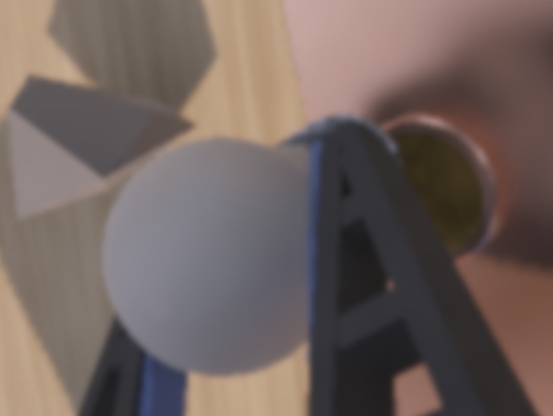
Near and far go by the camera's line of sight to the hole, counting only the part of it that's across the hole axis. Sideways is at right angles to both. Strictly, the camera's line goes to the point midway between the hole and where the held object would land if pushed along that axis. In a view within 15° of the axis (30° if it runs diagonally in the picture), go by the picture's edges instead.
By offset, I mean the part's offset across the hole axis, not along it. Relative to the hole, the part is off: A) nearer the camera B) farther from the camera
B
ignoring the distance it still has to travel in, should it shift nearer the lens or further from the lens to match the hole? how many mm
nearer the lens, 4.4 mm
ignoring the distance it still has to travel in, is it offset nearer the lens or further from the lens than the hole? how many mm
further from the lens, 4.4 mm
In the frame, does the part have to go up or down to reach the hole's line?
It has to go down in the frame.
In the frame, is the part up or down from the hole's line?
It's up from the line in the frame.
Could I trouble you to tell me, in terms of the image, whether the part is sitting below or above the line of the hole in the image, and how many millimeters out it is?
Above, 7.0 mm
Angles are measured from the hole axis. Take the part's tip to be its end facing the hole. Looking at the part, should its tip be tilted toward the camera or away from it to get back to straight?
toward
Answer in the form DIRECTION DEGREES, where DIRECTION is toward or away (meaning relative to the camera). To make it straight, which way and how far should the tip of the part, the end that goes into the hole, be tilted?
toward 2
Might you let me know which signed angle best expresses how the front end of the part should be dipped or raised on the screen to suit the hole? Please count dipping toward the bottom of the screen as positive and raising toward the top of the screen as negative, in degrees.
+2°
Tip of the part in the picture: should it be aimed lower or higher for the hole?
lower
